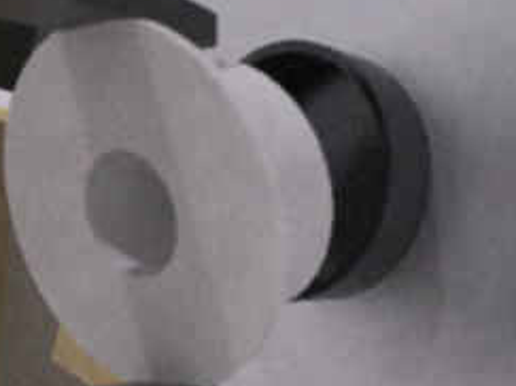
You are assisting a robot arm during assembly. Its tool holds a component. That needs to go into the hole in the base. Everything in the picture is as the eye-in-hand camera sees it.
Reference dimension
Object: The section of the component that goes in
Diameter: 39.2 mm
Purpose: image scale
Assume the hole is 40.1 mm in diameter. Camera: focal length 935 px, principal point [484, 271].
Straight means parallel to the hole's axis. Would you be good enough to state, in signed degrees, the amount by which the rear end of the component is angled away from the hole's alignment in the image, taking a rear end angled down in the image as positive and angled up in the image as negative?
+15°

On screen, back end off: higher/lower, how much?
Lower, 15°

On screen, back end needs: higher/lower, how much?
Higher, 15°

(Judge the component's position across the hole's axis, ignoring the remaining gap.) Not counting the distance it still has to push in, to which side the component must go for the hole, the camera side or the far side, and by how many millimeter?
To the far side, 0.8 mm.

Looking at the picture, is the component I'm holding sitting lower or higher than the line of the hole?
lower

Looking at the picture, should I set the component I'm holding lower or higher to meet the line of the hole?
higher

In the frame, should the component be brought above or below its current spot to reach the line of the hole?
Above
